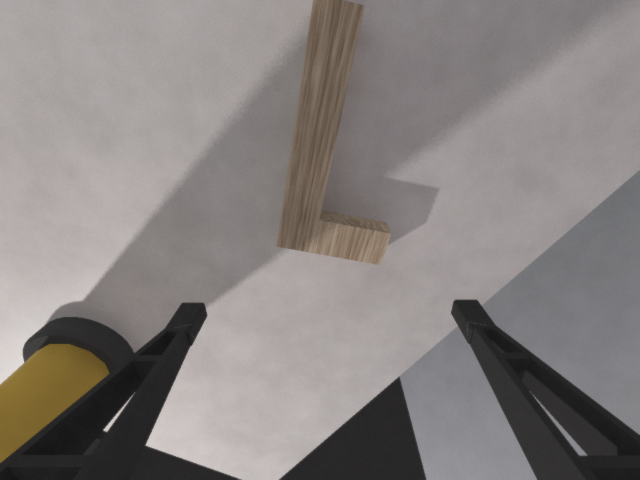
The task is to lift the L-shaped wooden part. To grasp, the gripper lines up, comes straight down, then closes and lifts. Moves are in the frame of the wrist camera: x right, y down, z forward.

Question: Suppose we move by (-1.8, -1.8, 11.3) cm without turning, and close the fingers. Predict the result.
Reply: A finger hits the L-shaped wooden part on the way in.
